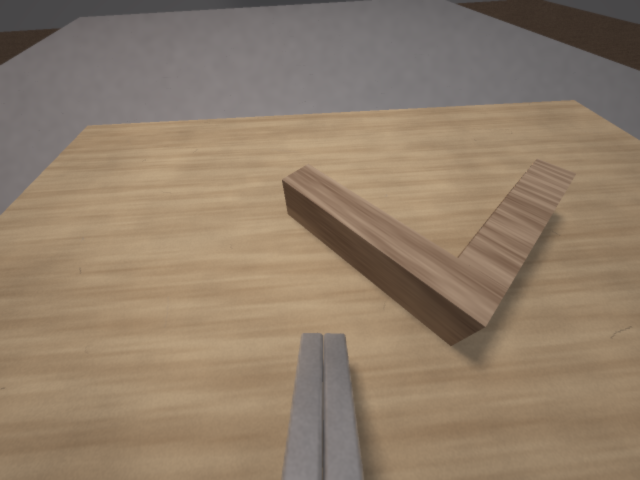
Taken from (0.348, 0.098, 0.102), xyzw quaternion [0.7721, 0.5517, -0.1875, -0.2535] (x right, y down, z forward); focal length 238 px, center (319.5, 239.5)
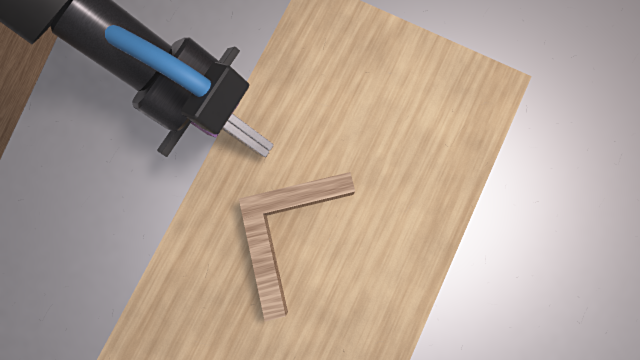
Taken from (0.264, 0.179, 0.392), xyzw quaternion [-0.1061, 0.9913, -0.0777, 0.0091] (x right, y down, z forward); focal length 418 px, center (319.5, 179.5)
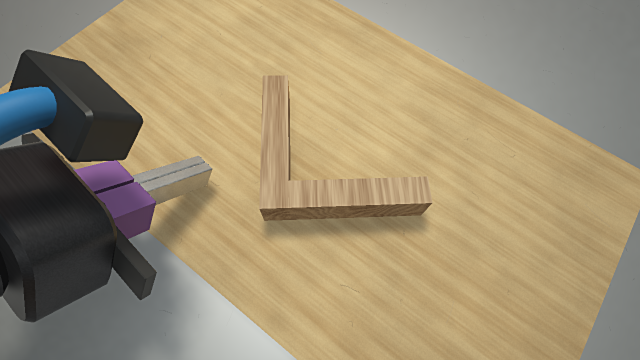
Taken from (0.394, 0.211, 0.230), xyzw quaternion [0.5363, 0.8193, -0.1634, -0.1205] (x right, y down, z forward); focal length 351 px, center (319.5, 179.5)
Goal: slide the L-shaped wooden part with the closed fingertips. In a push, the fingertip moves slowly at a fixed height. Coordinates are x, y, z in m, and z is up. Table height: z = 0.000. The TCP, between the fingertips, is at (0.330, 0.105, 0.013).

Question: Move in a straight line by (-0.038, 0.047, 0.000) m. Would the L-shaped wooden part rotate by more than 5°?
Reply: Yes
